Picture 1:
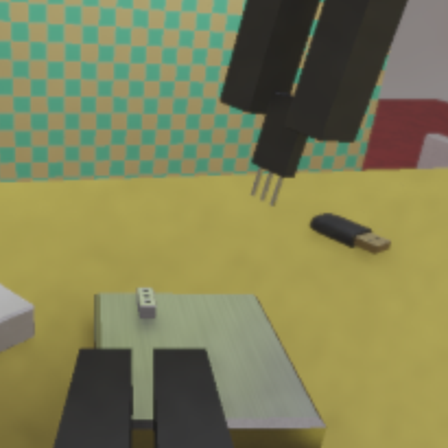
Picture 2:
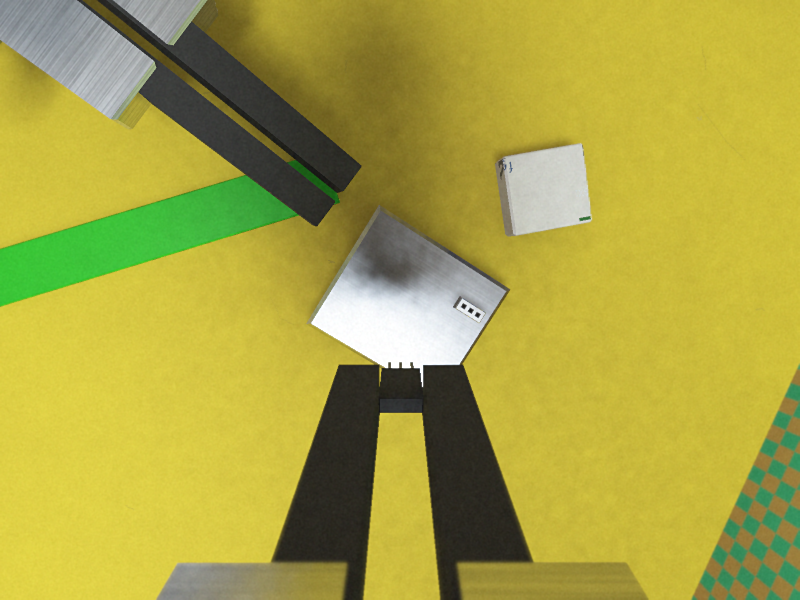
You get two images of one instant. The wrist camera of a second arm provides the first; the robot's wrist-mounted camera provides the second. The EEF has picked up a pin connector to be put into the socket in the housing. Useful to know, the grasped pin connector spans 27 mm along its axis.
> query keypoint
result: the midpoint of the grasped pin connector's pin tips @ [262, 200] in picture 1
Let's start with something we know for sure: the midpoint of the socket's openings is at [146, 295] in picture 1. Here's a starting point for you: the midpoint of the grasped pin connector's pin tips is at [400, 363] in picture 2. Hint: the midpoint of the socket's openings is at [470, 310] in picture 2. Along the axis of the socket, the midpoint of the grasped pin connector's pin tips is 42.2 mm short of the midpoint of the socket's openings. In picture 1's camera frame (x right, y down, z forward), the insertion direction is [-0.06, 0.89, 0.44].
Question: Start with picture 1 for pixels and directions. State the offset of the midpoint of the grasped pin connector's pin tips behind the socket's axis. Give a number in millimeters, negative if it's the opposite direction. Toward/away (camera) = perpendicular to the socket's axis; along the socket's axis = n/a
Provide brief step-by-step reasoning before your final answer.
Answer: Picture 1: tip at [262, 200], socket at [146, 295]
Picture 2: tip at [400, 363], socket at [470, 310]
Let g be the gap along the axis, d the offset away from picture 1's camera, and s the offset to the right in picture 1
s ≈ 30.5 mm
In picture 1 it looks 27.7 mm out along the axis: 0.87 g + 0.49 d - 0.05 s = 27.7
In picture 2 it looks -9.9 mm out along the axis: 0.27 g + 0.93 d - 0.23 s = -9.9
Solving: g = 42.2 mm, d = -15.4 mm
Final answer: -15.4

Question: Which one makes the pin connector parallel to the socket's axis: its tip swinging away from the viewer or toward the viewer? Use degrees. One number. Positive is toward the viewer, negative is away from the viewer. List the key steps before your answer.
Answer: Tip at [262, 200]
10 mm back along its center line: [273, 164]
If it were straight, that would be at [268, 164]
The difference has a component of 0.5 px away from the viewer
At about 1.09 px/mm, that's 0.5 / 1.09 = 0.5 mm
Its back end leans asin(0.5 / 10) = 3° that way, so its tip points toward the viewer
Final answer: -3

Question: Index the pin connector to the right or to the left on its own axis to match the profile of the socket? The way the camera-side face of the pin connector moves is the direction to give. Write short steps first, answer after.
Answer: Across its tip, its midline runs from [251, 195] to [273, 206]
Matched to the socket, that would run from [258, 195] to [266, 205]
So it's rolled about 32° to the right
Final answer: left

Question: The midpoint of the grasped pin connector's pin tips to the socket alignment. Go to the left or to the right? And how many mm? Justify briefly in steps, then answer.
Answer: Tip at [262, 200], socket at [146, 295]
Gap along the axis ≈ 42.2 mm
Pushed straight in, it lands at [240, 333]
Its miss has a component of 97.0 px to the right
Scale that way ≈ 3.18 px/mm
Offset = 97.0 / 3.18 = 30.5 mm
Final answer: left, 30.5 mm

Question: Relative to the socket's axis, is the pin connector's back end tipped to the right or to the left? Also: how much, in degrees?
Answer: right, 8°

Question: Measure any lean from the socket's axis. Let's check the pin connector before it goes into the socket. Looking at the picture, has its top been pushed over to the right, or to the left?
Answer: Right
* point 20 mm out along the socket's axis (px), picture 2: [483, 318]
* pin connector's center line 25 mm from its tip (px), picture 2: [401, 401]
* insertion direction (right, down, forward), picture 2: [-0.07, -0.12, 0.99]
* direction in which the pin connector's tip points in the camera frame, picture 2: [0.00, -0.25, 0.97]
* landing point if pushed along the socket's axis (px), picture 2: [393, 336]

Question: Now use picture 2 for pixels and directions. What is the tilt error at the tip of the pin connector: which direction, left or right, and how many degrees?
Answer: Right, 4°

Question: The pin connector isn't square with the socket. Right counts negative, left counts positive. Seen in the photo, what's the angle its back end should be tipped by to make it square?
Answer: -4°

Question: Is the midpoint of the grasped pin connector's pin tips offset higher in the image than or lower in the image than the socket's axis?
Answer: lower

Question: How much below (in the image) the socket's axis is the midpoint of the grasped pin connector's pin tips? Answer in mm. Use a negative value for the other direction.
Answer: 10.6
